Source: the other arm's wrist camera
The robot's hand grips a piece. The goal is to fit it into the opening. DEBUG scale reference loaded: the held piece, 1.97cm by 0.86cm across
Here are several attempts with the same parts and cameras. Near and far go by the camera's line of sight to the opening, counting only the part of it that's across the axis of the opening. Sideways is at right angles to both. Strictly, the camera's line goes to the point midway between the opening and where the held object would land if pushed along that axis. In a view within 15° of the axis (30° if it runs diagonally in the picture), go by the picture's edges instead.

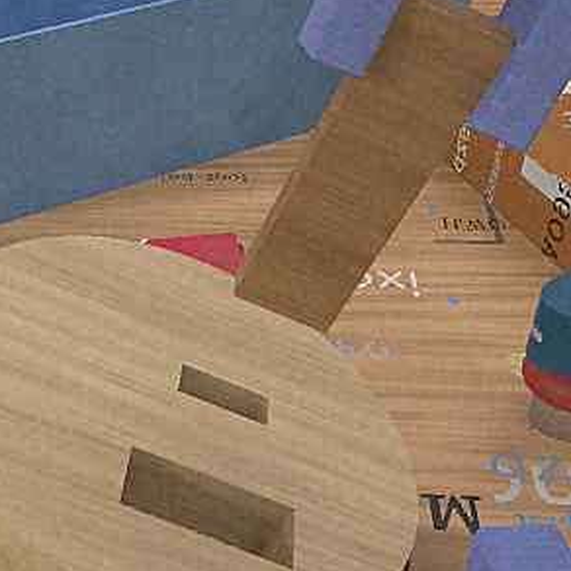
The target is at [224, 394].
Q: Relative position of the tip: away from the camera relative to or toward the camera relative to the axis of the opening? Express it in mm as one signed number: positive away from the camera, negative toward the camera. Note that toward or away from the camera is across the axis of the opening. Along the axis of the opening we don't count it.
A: 0
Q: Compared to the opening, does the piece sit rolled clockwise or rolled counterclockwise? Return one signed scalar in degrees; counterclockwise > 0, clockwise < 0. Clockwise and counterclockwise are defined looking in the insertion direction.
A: 0
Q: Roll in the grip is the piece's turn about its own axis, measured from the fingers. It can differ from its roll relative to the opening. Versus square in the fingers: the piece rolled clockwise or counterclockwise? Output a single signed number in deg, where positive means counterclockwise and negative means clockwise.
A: 0
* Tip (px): [280, 302]

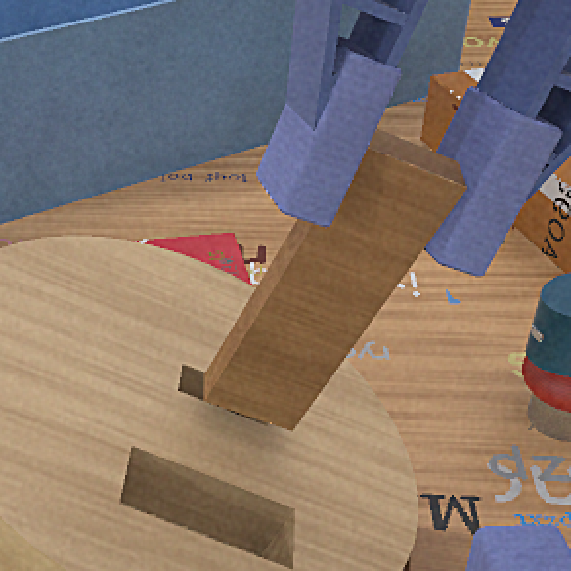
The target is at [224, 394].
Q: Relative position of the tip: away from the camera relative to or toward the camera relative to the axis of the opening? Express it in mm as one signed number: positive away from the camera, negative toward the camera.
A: -4
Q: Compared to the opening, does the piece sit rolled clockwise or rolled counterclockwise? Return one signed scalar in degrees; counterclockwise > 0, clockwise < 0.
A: +5
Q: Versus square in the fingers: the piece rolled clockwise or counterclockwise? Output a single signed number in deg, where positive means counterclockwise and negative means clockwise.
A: -5
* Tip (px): [248, 402]

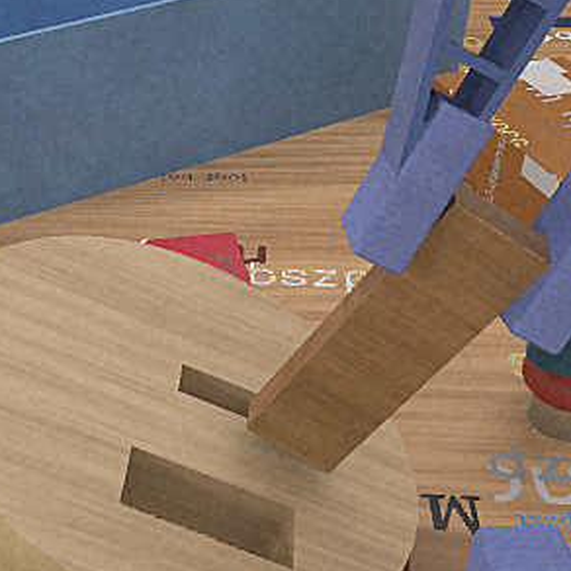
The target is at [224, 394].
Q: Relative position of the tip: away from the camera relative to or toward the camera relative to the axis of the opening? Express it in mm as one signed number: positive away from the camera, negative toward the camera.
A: -6
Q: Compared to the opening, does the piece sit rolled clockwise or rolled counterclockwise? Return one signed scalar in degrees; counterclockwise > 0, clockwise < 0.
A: -3
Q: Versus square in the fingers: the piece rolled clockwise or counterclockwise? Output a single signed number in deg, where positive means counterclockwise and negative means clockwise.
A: 0
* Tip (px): [288, 437]

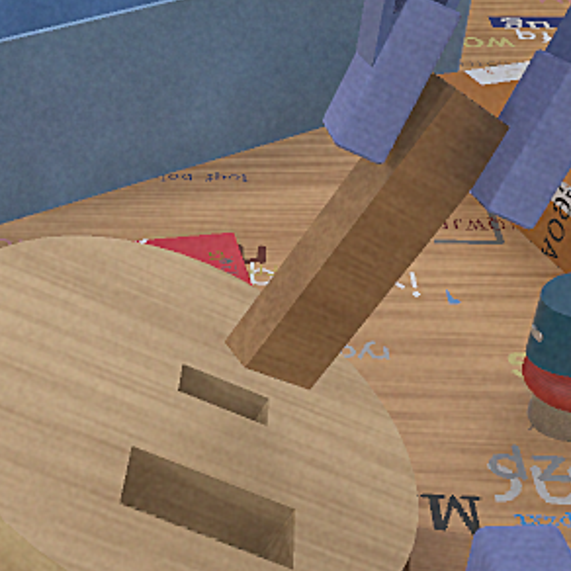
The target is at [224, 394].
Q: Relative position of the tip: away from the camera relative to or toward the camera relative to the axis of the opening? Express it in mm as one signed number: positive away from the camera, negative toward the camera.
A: -3
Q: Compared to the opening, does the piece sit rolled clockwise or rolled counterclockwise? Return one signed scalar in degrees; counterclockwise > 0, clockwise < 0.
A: +30
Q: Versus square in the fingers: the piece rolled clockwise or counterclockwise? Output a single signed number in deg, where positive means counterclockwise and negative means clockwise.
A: +31
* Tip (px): [267, 366]
